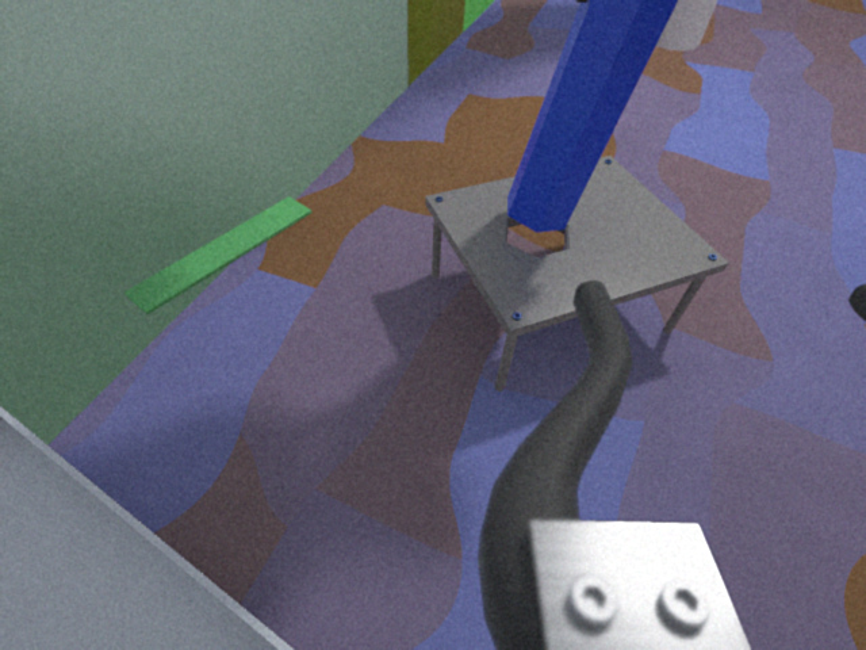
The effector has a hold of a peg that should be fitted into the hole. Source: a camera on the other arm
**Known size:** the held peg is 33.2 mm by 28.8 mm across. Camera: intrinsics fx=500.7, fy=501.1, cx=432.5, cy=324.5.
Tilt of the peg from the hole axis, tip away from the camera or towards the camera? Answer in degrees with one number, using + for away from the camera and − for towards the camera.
-7
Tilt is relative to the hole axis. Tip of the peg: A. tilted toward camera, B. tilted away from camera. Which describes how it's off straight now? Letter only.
A
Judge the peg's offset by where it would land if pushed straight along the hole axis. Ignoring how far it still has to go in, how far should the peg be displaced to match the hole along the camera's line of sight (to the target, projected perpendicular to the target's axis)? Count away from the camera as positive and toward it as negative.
-7 mm
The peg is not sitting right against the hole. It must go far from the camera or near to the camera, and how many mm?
Near to the camera, by 7 mm.
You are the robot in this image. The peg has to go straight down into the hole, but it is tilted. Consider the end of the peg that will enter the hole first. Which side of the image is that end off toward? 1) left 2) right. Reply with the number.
1
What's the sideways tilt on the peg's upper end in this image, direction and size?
Right, 9°
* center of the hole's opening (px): [537, 233]
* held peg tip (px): [534, 214]
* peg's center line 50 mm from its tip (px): [577, 116]
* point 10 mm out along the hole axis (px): [541, 217]
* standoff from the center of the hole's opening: 5 mm
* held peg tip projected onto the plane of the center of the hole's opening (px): [532, 223]
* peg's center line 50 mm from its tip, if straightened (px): [557, 117]
